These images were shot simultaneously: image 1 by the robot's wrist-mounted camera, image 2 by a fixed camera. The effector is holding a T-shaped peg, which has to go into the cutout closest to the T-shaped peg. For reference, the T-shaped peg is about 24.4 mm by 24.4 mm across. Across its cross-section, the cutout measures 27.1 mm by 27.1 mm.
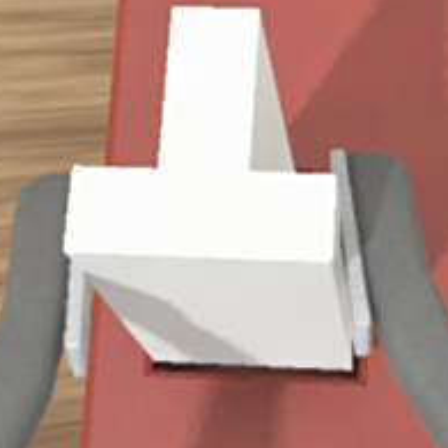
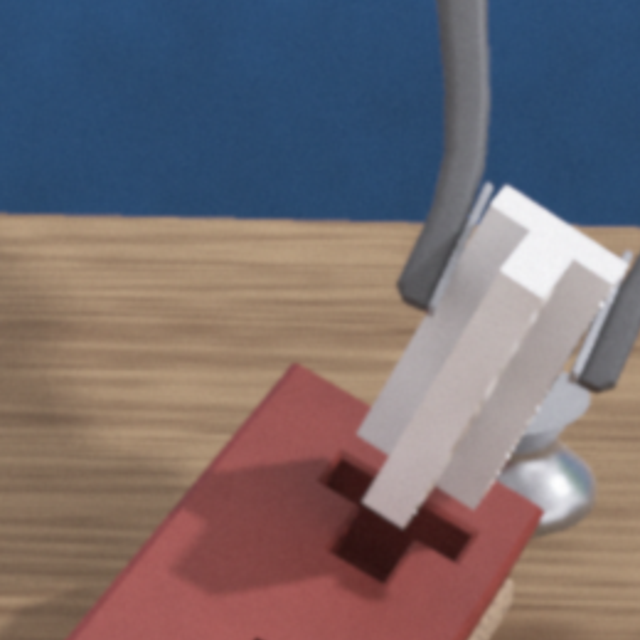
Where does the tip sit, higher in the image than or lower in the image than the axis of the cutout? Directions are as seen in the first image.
lower
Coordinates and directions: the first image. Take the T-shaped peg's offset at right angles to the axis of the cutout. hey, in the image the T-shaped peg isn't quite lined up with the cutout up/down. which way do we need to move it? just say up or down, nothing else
up
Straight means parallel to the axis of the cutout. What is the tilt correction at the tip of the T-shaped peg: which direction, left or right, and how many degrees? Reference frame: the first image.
Left, 2°
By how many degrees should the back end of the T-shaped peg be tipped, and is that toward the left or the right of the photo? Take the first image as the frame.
2°, toward the right.
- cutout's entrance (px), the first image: (259, 271)
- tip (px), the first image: (257, 268)
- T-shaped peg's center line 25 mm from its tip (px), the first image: (237, 213)
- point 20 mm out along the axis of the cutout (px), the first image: (251, 231)
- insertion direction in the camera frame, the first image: [0.06, 0.35, 0.94]
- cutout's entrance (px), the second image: (383, 528)
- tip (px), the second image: (407, 482)
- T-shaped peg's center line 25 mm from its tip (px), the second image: (469, 378)
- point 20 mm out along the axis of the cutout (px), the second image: (429, 443)
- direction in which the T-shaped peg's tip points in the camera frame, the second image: [-0.48, 0.70, 0.52]
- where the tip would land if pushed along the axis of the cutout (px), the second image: (385, 522)
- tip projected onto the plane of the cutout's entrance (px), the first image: (261, 285)
